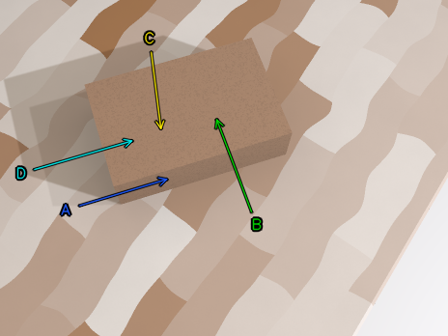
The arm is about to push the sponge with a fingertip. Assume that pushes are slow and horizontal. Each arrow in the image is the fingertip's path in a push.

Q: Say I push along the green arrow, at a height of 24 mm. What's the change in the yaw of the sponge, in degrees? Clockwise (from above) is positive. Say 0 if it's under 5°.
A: -21
